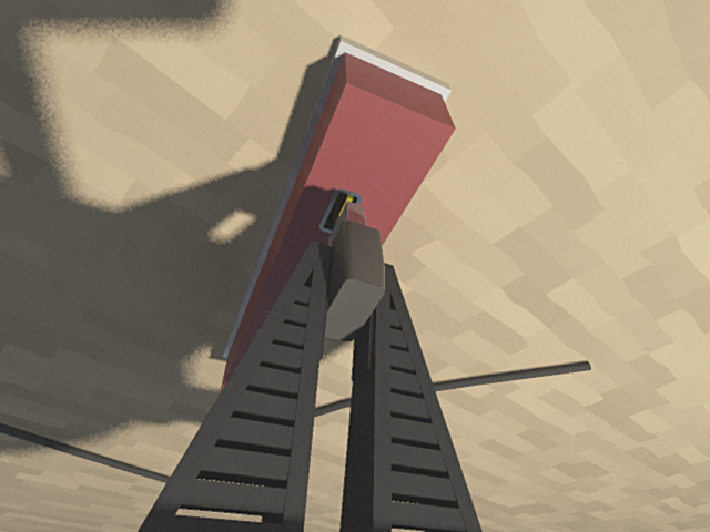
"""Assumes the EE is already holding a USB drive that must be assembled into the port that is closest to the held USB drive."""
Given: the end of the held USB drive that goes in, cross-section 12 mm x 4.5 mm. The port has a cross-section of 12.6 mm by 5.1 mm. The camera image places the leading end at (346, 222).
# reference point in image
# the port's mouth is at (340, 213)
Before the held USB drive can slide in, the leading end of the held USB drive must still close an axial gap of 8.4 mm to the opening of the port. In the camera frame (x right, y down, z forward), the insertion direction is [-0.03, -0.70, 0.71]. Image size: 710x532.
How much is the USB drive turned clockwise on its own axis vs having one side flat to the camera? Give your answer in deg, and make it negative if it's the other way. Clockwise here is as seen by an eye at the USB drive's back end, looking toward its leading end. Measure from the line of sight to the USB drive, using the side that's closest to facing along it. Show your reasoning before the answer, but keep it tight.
Across its leading end, its midline runs from (337, 219) to (354, 225)
Square to the camera, that would run from (336, 223) to (355, 222)
So it's rolled about 25° clockwise
Final answer: 25
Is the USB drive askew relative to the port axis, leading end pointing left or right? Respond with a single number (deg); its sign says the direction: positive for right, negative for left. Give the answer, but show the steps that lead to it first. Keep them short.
Leading end at (346, 222)
20 mm back along its center line: (348, 278)
If it were straight, that would be at (347, 283)
The difference has a component of 0.5 px right
At about 4.82 px/mm, that's 0.5 / 4.82 = 0.1 mm
Its back end leans asin(0.1 / 20) = 0° that way
Final answer: 0
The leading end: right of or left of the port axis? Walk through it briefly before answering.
Leading end at (346, 222), port at (340, 213)
Gap along the axis ≈ 8.4 mm
Pushed straight in, it lands at (345, 202)
Its miss has a component of 5.6 px right
Scale that way ≈ 3.87 px/mm
Offset = 5.6 / 3.87 = 1.4 mm
Final answer: right
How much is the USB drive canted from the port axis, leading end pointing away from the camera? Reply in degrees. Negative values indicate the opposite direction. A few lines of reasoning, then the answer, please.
If it were straight, the USB drive would be seen about 39° from end-on
It's seen about 35° from end-on
Its back end leans 39 - 35 = 4° closer to the camera, so its leading end points farther from the camera
Final answer: 4
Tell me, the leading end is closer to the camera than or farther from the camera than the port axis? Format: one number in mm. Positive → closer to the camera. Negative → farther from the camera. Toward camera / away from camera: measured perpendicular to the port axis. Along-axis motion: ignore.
3.4
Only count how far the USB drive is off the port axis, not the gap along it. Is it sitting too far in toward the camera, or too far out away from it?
Too far in toward the camera
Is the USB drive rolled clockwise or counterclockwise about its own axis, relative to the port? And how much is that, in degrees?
clockwise, 1 degree
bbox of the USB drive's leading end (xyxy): [328, 200, 364, 243]
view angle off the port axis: 38 degrees
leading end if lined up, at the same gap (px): (340, 233)
